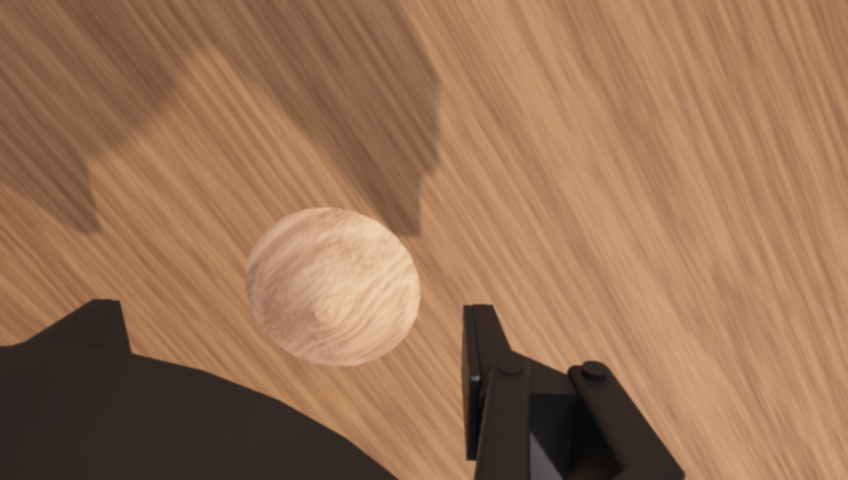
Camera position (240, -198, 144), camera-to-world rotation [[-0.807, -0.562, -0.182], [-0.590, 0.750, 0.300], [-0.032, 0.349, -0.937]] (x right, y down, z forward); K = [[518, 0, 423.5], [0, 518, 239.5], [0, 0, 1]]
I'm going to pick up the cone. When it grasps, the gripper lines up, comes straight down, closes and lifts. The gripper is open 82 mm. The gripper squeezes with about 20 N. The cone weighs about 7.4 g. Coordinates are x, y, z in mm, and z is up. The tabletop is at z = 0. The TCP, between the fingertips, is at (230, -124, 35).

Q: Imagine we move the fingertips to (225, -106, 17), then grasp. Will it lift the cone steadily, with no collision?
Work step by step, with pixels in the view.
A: Open fingertips: (151, 352) and (433, 357)
Their height above the table: 17 mm
Way in: clear.
Between the pads: nothing. They close 2 mm short of it.
Answer: No
